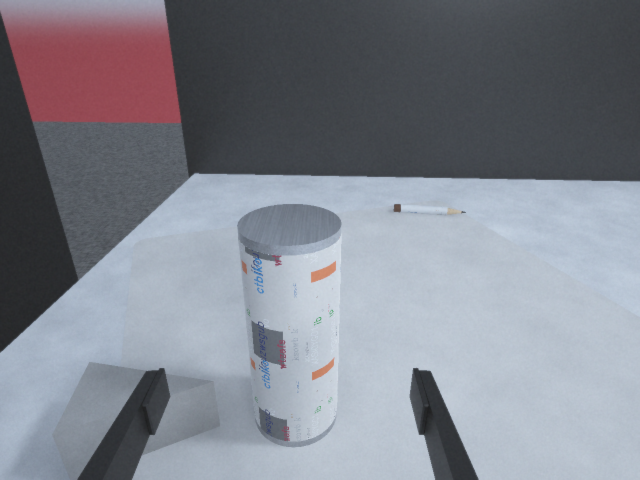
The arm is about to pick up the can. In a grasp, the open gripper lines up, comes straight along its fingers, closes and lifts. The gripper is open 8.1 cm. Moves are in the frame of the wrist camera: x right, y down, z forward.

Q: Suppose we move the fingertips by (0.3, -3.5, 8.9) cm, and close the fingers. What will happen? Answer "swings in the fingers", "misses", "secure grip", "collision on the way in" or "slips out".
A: secure grip
